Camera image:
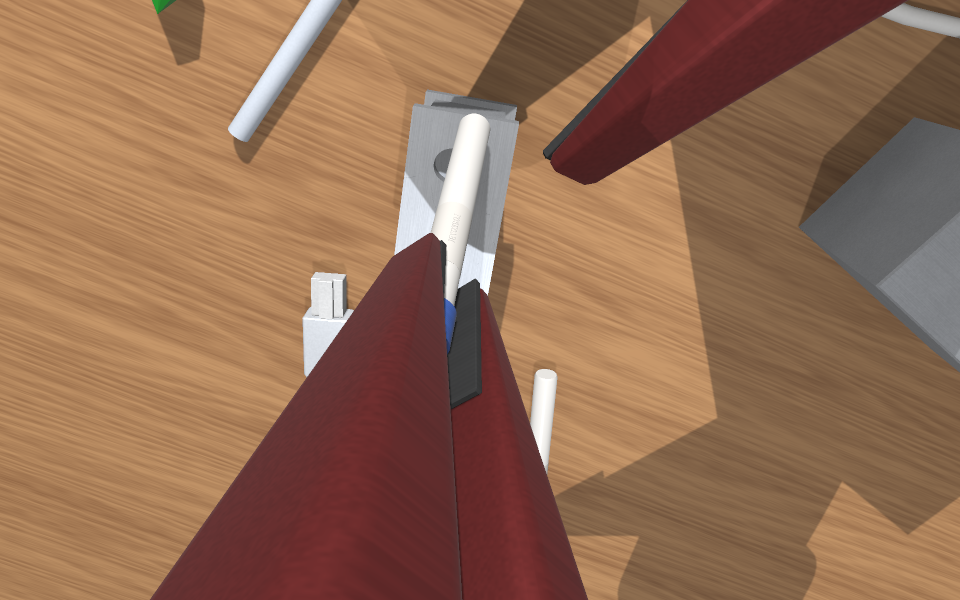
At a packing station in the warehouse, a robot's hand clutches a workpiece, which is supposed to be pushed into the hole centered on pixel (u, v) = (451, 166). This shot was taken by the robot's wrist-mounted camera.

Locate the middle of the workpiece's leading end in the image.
(475,126)
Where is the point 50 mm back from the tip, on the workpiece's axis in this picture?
(447,244)
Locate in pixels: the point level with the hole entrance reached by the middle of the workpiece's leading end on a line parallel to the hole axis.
(475,123)
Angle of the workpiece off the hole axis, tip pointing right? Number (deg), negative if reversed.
5
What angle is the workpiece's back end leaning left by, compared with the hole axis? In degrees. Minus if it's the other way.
5
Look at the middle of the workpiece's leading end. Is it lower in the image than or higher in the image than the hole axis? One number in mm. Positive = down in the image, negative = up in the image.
-12.3
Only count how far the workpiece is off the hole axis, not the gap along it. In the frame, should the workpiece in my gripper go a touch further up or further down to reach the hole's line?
down
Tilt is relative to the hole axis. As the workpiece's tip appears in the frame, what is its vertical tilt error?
Tip tilted up
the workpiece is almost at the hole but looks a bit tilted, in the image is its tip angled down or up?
its tip is angled up.
